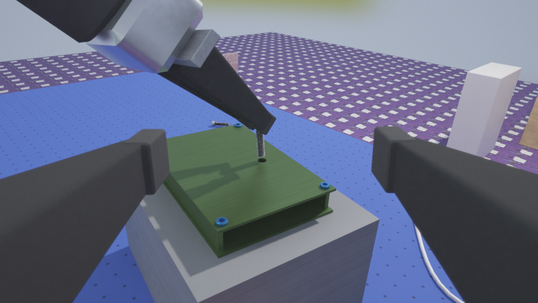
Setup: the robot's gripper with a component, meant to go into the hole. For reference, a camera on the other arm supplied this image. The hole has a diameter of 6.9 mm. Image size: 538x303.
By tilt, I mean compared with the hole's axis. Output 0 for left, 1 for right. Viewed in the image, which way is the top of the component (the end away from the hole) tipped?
0

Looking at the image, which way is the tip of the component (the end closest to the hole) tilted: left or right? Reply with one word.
right
